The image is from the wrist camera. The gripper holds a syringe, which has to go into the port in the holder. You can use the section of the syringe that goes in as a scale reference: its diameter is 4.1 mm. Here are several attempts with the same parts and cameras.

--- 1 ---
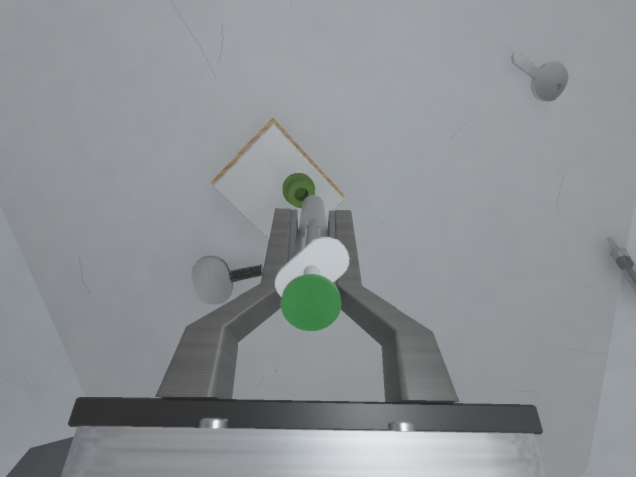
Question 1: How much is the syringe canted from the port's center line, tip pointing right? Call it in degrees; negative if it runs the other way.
8
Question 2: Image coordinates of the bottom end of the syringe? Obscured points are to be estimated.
(313, 198)
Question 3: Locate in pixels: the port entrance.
(301, 194)
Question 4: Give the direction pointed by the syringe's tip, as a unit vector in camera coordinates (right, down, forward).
[-0.01, -0.31, 0.95]

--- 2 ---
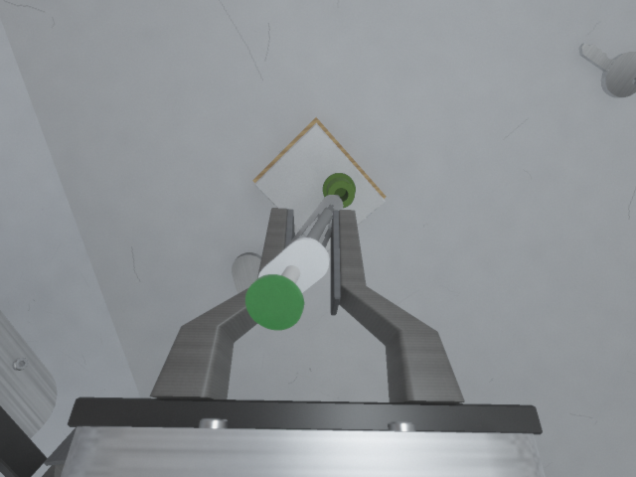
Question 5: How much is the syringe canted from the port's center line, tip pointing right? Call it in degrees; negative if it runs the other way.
10
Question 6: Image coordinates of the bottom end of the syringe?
(336, 198)
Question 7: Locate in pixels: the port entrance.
(341, 195)
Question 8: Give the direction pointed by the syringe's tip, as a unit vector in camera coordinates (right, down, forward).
[0.17, -0.31, 0.94]

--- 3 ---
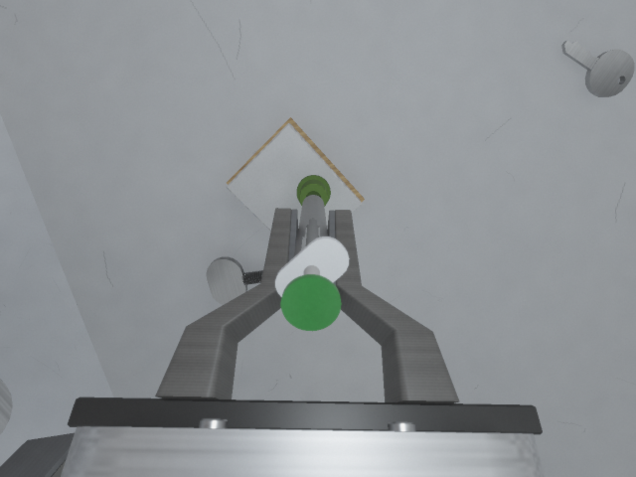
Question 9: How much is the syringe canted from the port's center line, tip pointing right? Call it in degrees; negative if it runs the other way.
0
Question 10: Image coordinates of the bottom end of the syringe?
(313, 198)
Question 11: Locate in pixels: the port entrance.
(313, 198)
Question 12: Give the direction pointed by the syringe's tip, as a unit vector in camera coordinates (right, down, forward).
[-0.01, -0.31, 0.95]

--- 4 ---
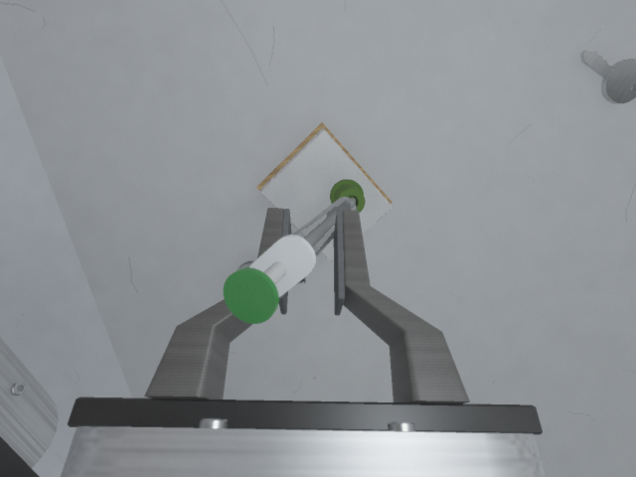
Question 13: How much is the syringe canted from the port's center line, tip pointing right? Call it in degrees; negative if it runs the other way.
20
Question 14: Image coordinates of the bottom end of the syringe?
(352, 200)
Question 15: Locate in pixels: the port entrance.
(351, 202)
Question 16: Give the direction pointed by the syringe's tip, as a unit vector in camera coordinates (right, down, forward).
[0.29, -0.28, 0.91]

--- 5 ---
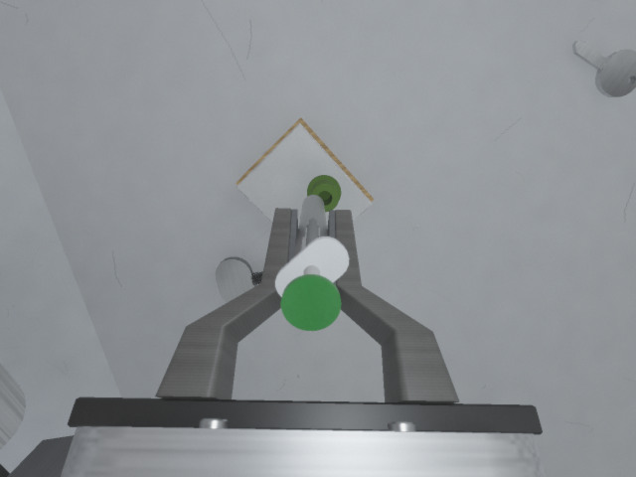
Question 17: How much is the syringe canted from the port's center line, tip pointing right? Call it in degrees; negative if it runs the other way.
0
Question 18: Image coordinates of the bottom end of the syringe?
(313, 198)
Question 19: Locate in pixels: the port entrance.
(324, 198)
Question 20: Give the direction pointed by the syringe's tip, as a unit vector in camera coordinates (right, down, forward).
[-0.01, -0.31, 0.95]

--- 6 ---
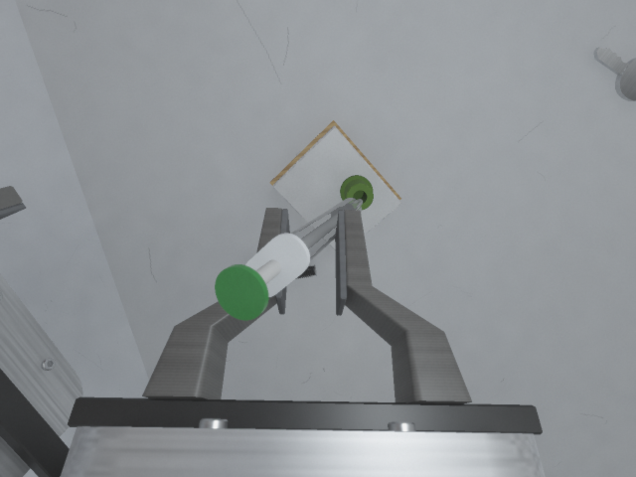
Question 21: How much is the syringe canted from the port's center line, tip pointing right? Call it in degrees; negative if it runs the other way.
20
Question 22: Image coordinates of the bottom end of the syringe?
(359, 202)
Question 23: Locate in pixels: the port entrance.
(360, 197)
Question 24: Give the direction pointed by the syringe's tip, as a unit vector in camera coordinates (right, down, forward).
[0.34, -0.27, 0.90]

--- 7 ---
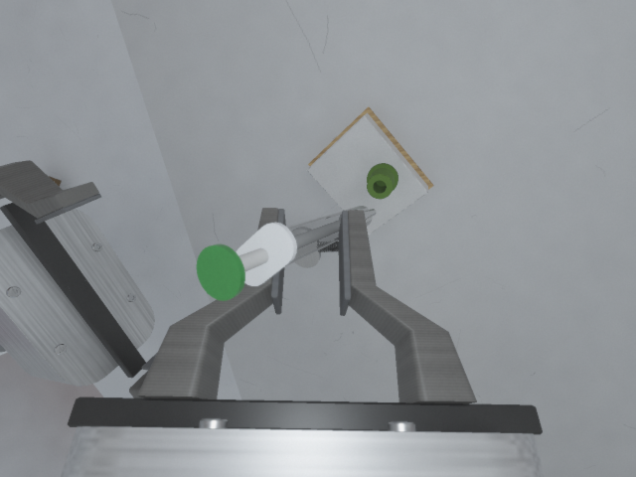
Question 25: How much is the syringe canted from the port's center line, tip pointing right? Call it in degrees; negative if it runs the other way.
14
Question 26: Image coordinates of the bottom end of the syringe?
(372, 212)
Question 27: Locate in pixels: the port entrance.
(379, 187)
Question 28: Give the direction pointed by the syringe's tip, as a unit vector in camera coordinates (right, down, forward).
[0.44, -0.19, 0.88]

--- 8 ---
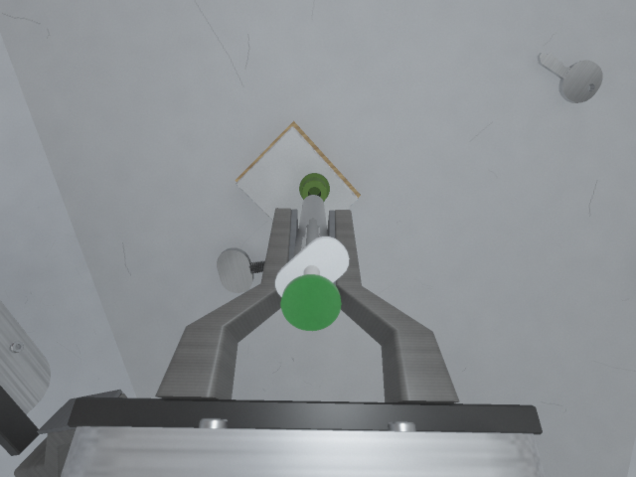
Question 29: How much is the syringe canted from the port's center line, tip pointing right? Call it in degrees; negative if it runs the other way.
0
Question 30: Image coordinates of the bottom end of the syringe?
(313, 198)
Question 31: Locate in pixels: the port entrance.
(314, 193)
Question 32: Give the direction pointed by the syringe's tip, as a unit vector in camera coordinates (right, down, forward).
[-0.01, -0.31, 0.95]
